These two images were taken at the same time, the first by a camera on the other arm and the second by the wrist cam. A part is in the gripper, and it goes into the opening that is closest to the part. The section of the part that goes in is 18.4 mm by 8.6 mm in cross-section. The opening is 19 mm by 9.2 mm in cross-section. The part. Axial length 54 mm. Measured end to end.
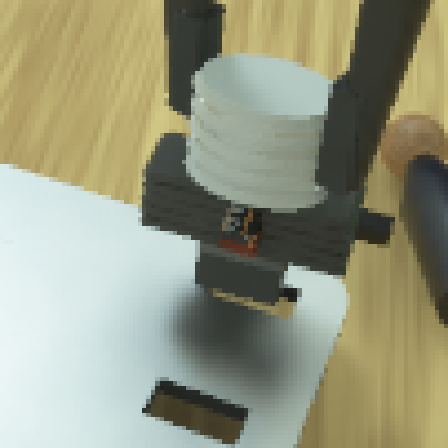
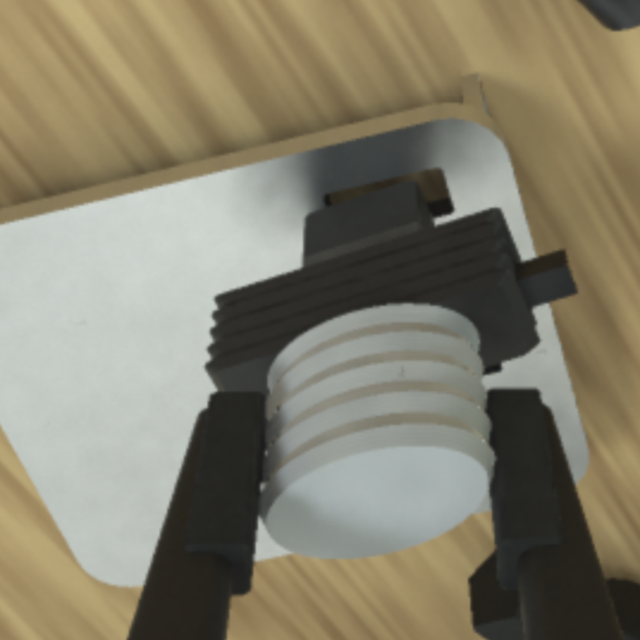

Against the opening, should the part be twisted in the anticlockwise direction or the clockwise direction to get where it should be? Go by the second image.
clockwise
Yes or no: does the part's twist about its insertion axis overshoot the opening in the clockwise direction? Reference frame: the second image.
No
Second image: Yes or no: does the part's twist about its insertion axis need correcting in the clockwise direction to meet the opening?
Yes
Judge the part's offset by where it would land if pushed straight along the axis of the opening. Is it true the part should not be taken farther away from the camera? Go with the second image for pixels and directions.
Yes
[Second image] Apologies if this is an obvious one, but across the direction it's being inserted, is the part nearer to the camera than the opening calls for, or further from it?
further
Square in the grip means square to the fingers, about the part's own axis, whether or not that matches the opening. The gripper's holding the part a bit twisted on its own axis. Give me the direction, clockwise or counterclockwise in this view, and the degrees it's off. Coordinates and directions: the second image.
Counterclockwise, 20°
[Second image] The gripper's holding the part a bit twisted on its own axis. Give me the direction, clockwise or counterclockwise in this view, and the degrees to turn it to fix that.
Clockwise, 20°
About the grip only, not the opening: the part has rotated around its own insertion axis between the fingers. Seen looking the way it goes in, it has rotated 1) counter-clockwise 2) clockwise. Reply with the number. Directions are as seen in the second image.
1
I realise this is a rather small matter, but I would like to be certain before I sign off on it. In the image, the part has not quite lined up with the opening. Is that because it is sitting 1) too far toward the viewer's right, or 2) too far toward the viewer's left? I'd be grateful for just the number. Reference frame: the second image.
2
